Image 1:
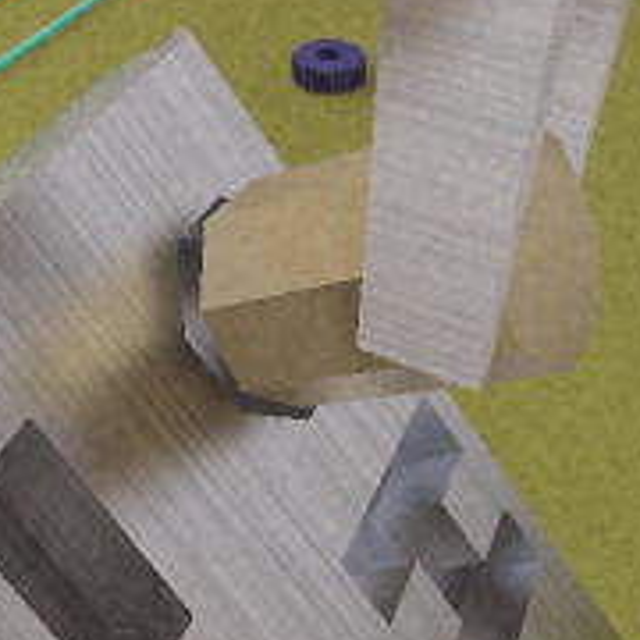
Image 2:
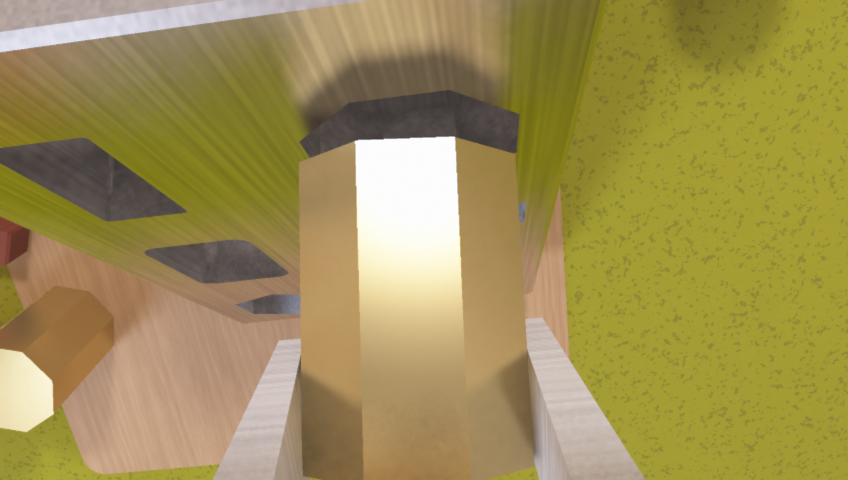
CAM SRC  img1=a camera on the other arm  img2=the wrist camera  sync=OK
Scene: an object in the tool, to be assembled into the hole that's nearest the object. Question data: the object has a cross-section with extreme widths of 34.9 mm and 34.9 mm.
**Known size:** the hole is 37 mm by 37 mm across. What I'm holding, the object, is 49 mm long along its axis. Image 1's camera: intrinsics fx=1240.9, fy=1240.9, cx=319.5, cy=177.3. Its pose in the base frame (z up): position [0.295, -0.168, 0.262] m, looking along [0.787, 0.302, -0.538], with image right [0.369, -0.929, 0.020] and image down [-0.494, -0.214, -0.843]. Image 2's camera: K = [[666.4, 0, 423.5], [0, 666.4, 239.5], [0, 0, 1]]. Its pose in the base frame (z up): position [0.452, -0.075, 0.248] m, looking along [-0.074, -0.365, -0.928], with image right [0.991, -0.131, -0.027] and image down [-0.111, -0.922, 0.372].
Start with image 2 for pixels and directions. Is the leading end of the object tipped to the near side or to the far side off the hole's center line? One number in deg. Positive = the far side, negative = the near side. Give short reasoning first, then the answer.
If it were straight, the object would be seen about 67° from end-on
It's seen about 75° from end-on
Its tail end leans 75 - 67 = 8° to the far side, so its leading end points to the near side
=> -8
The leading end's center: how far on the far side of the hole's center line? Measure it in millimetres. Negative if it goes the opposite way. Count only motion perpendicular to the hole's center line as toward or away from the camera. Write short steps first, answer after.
Image 2: leading end at (408, 169), hole at (413, 147)
Image 1: leading end at (276, 293), hole at (263, 307)
Let g be the gap along the axis, d the offset away from image 2's camera, and s the offset to the right in image 2
s ≈ -1.2 mm
In image 2 it looks 3.7 mm out along the axis: 0.91 g + 0.42 d = 3.7
In image 1 it looks -1.3 mm across the axis (down is positive): 0.96 d - 0.3 s = -1.3
Solving: g = 4.9 mm, d = -1.7 mm
=> -1.7
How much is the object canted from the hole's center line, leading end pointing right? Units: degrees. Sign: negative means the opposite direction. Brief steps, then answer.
Leading end at (408, 169)
30 mm back along its center line: (414, 346)
If it were straight, that would be at (423, 343)
The difference has a component of 9.0 px left
At about 6.18 px/mm, that's 9.0 / 6.18 = 1.5 mm
Its tail end leans asin(1.5 / 30) = 3° that way, so its leading end points right
=> 3
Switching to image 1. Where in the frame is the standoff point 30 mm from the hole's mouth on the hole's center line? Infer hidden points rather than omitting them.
(404, 248)
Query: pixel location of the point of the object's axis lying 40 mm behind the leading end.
(489, 248)
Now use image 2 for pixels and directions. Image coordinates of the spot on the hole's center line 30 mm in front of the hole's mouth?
(428, 314)
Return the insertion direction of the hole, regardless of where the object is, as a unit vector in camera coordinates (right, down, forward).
[-0.09, -0.95, 0.29]
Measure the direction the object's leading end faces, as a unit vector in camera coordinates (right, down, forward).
[-0.04, -0.99, 0.15]
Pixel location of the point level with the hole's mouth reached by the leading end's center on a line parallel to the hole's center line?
(406, 143)
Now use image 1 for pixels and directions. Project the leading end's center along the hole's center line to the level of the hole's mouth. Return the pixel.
(254, 302)
